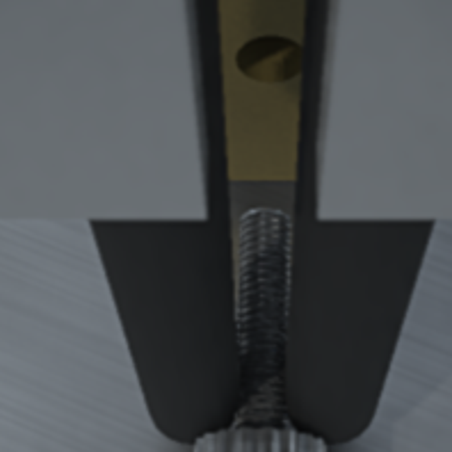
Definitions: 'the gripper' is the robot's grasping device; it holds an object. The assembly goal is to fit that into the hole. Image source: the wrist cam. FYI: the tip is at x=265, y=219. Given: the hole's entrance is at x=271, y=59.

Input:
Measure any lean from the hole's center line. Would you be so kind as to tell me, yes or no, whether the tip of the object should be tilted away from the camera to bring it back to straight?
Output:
Yes

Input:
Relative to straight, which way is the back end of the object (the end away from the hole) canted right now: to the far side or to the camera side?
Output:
Far side

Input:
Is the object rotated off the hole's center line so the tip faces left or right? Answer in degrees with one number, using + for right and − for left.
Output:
1

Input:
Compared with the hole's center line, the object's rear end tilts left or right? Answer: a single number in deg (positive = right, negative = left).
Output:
-1

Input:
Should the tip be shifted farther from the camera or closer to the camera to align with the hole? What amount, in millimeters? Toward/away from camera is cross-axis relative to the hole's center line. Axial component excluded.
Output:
15 mm closer

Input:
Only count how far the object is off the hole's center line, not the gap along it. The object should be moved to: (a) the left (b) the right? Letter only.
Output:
b

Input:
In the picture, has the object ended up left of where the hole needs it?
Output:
Yes

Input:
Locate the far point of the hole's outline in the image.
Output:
x=271, y=82

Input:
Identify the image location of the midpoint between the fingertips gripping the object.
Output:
x=262, y=399

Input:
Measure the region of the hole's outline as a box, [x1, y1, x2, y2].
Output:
[235, 35, 306, 82]

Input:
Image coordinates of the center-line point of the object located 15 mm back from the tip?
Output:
x=262, y=343

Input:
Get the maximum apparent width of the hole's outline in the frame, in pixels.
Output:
71

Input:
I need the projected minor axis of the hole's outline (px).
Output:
47

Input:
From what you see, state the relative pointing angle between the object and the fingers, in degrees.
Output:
93

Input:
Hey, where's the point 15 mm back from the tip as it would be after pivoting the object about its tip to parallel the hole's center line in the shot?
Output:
x=265, y=341

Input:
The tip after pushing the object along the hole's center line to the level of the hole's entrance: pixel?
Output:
x=265, y=143

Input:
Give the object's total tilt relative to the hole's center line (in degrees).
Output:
3
